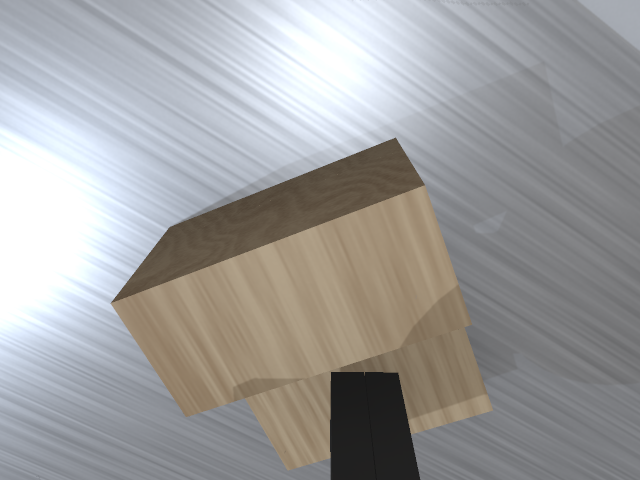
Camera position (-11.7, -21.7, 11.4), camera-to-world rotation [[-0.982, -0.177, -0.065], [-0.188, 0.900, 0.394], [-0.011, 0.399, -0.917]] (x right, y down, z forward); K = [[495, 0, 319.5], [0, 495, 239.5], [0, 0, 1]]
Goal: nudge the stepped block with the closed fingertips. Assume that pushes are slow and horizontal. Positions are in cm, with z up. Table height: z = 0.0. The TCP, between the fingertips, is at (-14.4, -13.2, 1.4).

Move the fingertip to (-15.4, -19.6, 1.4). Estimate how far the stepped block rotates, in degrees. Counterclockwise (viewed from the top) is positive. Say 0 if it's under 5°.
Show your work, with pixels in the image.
The push goes from (362, 402) to (480, 169).
In the image, it goes mostly up.
The center of mass is at (320, 305).
The push's line passes right of the center of mass.
Pushing up, right of the center of mass, turns it counterclockwise.
Answer: 25

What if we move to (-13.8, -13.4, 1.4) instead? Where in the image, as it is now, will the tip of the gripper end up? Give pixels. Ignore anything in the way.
(343, 390)

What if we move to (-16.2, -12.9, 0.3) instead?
(422, 393)
